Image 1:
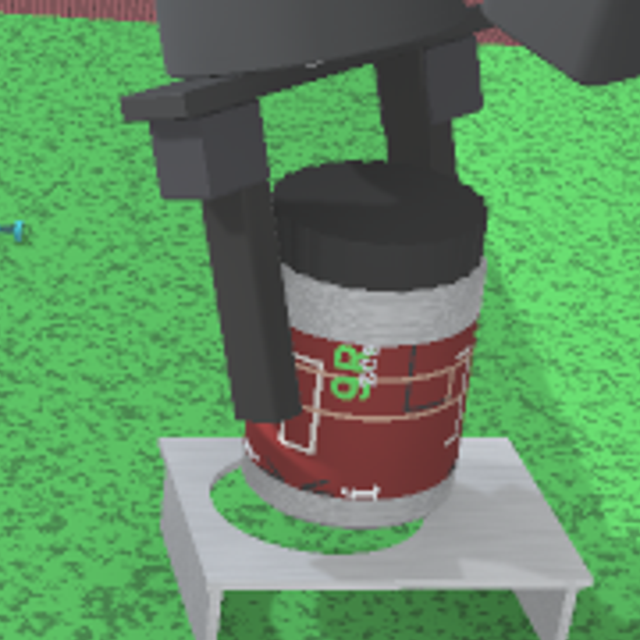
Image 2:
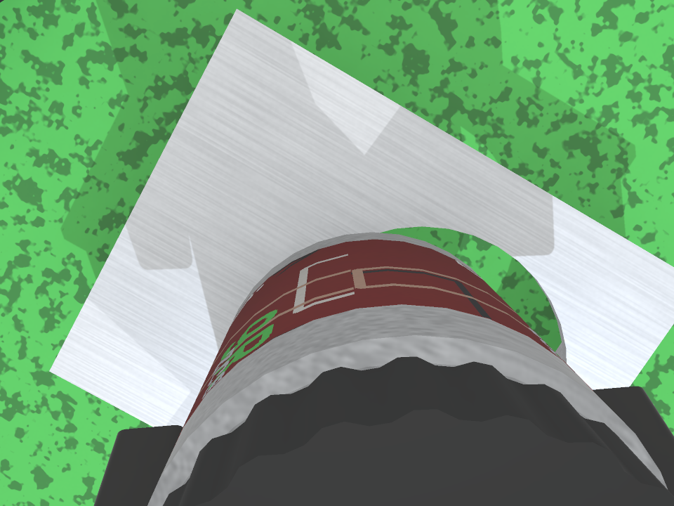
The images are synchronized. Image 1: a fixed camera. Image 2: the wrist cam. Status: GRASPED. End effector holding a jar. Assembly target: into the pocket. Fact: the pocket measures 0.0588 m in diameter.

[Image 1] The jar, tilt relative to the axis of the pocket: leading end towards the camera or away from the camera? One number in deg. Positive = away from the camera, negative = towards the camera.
2
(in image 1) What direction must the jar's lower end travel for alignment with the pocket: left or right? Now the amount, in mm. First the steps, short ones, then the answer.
Leading end at (346, 479), pocket at (317, 500)
Gap along the axis ≈ 3.8 mm
Pushed straight in, it lands at (344, 492)
Its miss has a component of 26.0 px right
Scale that way ≈ 3.67 px/mm
Offset = 26.0 / 3.67 = 7.1 mm
Final answer: 7.1 mm left
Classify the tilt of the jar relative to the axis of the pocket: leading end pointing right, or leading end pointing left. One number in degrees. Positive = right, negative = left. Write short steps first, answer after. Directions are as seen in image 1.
Leading end at (346, 479)
50 mm back along its center line: (366, 307)
If it were straight, that would be at (372, 306)
The difference has a component of 5.5 px left
At about 3.88 px/mm, that's 5.5 / 3.88 = 1.4 mm
Its tail end leans asin(1.4 / 50) = 2° that way, so its leading end points right
Final answer: 2
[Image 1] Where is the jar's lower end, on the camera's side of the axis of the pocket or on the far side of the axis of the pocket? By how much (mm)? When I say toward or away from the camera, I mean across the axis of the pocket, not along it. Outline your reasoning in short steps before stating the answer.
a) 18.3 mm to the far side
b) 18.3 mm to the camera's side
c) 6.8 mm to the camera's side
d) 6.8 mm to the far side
Image 1: leading end at (346, 479), pocket at (317, 500)
Image 2: leading end at (370, 376), pocket at (418, 371)
Let g be the gap along the axis, d the offset away from image 1's camera, and s the offset to the right in image 1
s ≈ 7.1 mm
In image 1 it looks 6.5 mm out along the axis: 0.89 g + 0.46 d = 6.5
In image 2 it looks -9.4 mm across the axis (right is positive): -0.87 d - 0.49 s = -9.4
Solving: g = 3.8 mm, d = 6.8 mm
Final answer: d
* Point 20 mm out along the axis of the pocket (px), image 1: (326, 433)
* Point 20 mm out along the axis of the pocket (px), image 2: (429, 413)
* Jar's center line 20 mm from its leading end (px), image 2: (377, 420)
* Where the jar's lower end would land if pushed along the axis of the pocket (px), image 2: (369, 369)
